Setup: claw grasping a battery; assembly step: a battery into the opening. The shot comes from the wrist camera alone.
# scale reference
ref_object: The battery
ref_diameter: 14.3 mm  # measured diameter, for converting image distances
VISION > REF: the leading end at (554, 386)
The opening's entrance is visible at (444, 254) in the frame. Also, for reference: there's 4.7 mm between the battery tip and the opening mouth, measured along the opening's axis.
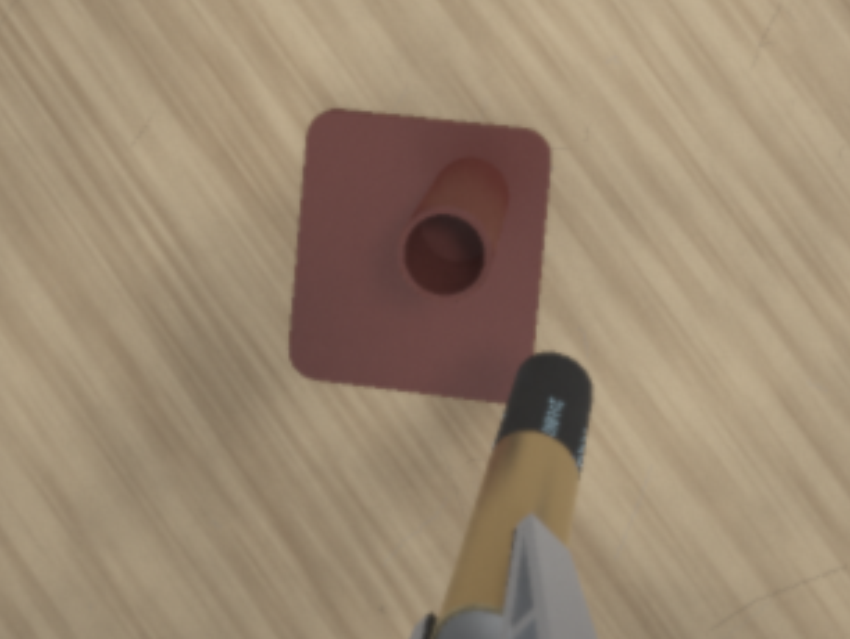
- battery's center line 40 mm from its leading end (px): (506, 584)
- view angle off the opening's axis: 22 degrees
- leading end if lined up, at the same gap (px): (440, 264)
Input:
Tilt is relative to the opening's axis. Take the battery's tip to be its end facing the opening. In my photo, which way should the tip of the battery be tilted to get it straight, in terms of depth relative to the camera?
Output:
Away from the camera
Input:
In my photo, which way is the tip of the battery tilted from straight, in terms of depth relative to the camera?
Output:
Toward the camera
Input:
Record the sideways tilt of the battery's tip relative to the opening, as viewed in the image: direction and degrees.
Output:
Right, 6°
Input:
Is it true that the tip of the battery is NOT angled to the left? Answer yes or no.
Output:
yes
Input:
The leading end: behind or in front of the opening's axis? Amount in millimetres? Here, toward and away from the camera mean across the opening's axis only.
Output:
behind, 17.0 mm
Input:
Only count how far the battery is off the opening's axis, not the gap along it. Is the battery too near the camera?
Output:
No
